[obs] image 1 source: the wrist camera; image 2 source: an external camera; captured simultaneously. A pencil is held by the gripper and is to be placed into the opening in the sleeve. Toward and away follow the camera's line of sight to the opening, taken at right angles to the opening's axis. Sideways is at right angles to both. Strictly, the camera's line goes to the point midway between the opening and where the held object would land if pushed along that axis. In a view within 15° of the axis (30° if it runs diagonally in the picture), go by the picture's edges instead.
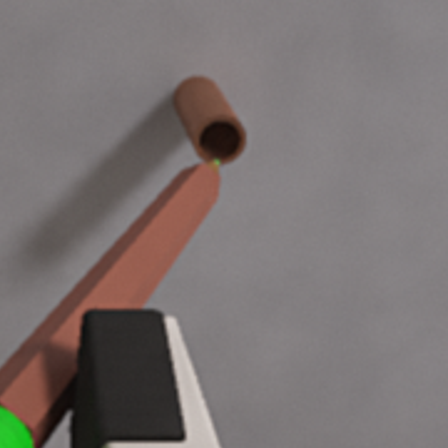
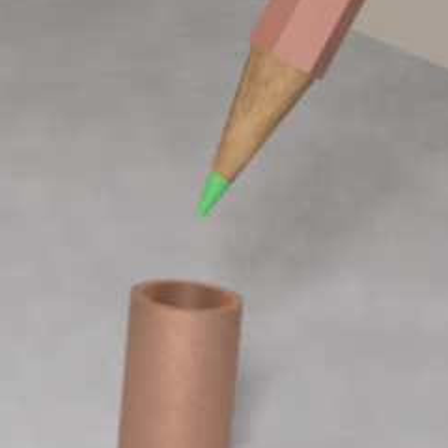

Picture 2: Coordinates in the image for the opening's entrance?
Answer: (186, 295)
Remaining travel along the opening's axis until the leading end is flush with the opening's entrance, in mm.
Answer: 8 mm
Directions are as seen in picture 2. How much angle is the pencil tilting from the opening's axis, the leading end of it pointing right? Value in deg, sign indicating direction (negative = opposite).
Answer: -23
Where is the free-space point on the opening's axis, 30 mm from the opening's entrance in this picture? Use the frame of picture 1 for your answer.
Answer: (251, 199)
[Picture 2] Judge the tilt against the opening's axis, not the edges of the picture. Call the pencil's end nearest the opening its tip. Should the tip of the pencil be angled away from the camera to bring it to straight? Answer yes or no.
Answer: yes
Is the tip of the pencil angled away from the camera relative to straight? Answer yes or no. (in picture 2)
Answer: no
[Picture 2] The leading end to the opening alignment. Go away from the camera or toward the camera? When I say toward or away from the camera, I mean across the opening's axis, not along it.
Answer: Toward
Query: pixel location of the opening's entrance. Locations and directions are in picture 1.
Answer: (220, 140)
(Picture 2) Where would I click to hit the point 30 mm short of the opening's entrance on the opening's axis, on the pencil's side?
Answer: (210, 23)
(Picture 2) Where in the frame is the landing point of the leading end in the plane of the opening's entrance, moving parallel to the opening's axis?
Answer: (193, 289)
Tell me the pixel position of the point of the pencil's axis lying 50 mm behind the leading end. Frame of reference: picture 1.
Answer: (164, 228)
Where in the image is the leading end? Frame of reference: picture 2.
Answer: (200, 215)
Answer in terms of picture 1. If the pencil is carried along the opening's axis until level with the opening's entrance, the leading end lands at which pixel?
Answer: (209, 147)
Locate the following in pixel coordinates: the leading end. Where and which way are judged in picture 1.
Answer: (217, 162)
